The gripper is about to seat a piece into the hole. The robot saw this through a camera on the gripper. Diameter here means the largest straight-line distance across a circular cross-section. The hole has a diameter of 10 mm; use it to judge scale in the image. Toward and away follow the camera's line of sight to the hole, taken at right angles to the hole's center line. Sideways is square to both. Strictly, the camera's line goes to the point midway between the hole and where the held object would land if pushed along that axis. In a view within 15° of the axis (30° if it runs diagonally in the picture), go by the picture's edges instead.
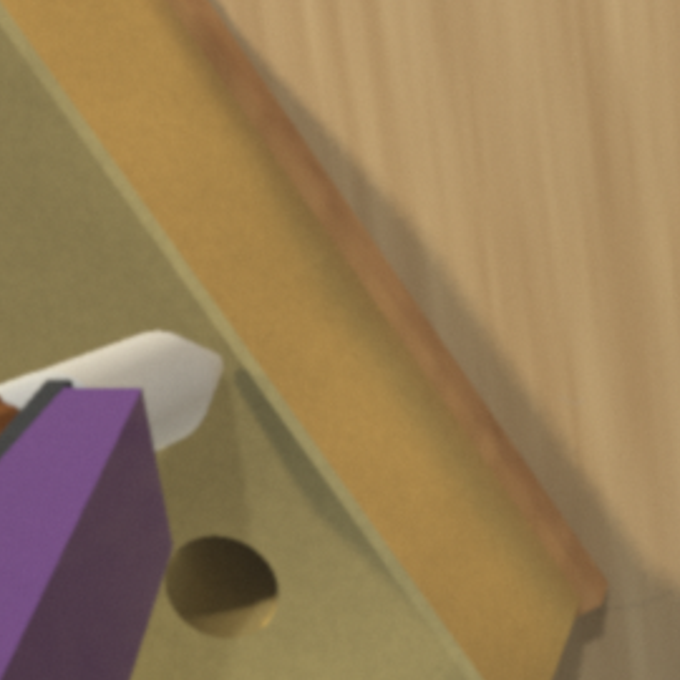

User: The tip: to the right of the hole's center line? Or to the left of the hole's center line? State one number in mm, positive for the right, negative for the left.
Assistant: -12.4
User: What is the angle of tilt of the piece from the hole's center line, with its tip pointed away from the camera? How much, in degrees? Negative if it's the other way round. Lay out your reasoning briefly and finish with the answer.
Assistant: Tip at [210, 365]
10 mm back along its center line: [142, 394]
If it were straight, that would be at [153, 427]
The difference has a component of 16.4 px nearer to the camera
At about 11.57 px/mm, that's 16.4 / 11.57 = 1.4 mm
Its back end leans asin(1.4 / 10) = 8° that way, so its tip points further from the camera
Answer: 8
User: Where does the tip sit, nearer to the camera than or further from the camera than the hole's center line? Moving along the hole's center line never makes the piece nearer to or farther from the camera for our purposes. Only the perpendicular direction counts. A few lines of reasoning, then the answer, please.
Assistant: Tip at [210, 365], hole at [221, 587]
Gap along the axis ≈ 2.0 mm
Pushed straight in, it lands at [220, 354]
Its miss has a component of 187.8 px nearer to the camera
Scale that way ≈ 10.4 px/mm
Offset = 187.8 / 10.4 = 18.1 mm
Answer: Nearer
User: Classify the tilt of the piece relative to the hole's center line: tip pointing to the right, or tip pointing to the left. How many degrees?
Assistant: 12 degrees right
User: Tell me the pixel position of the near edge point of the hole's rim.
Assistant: [254, 548]
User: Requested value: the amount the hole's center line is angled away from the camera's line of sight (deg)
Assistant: 40
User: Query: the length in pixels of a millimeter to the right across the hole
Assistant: 11.7
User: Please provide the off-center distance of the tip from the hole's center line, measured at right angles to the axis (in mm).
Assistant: 21.9
